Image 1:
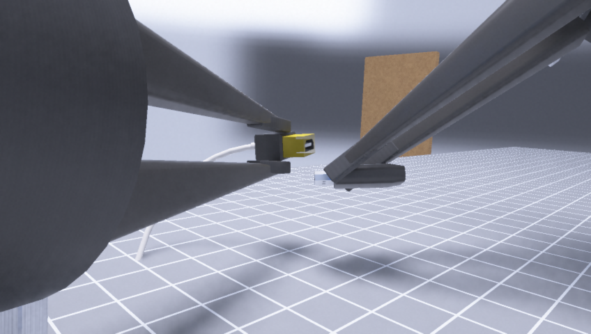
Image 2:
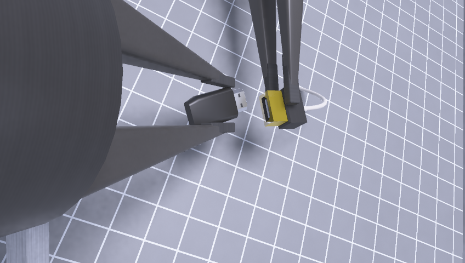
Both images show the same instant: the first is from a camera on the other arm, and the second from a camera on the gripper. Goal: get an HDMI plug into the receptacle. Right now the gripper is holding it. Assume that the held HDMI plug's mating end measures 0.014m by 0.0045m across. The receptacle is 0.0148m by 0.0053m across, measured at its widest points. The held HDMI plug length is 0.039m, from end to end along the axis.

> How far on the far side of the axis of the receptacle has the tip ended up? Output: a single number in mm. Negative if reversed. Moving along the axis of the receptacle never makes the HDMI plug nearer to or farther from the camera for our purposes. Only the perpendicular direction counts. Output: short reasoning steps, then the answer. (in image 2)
Image 2: tip at (243, 98), receptacle at (266, 108)
Image 1: tip at (314, 178), receptacle at (309, 145)
Let g be the gap along the axis, d the offset away from image 2's camera, and s the offset downward in image 2
s ≈ -5.6 mm
In image 2 it looks 13.9 mm out along the axis: 0.83 g + 0.56 d + 0.01 s = 13.9
In image 1 it looks 14.9 mm across the axis (down is positive): 0.96 d + 0.3 s = 14.9
Solving: g = 5.2 mm, d = 17.3 mm
Answer: 17.3
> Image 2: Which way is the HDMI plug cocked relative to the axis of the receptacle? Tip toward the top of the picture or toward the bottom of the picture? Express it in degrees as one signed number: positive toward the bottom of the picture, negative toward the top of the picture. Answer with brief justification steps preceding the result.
Tip at (243, 98)
30 mm back along its center line: (202, 111)
If it were straight, that would be at (199, 97)
The difference has a component of 13.4 px toward the bottom of the picture
At about 1.73 px/mm, that's 13.4 / 1.73 = 7.7 mm
Its rear end leans asin(7.7 / 30) = 15° that way, so its tip points toward the top of the picture
Answer: -15
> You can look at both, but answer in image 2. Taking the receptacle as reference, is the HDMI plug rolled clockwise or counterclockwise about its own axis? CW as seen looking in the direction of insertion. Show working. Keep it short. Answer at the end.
Across its tip, its midline runs from (241, 87) to (246, 109)
Matched to the receptacle, that would run from (239, 88) to (248, 108)
So it's rolled about 19° clockwise
Answer: clockwise
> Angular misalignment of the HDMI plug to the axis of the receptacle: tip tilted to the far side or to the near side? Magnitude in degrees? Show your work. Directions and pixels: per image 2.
Tip at (243, 98)
30 mm back along its center line: (202, 111)
If it were straight, that would be at (199, 97)
The difference has a component of 1.8 px to the near side
At about 0.67 px/mm, that's 1.8 / 0.67 = 2.7 mm
Its rear end leans asin(2.7 / 30) = 5° that way, so its tip points to the far side
Answer: far side, 5°
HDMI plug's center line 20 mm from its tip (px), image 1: (359, 176)
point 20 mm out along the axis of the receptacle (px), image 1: (351, 144)
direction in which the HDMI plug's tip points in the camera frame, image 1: [-1.00, 0.03, 0.06]
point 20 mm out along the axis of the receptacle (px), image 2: (236, 108)
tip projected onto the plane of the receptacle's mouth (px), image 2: (250, 99)
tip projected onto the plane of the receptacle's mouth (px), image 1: (303, 178)
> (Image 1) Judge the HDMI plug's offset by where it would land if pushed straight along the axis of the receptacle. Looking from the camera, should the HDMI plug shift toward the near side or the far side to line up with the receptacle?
Far side
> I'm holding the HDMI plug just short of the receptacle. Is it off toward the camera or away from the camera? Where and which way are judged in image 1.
It's off toward the camera.
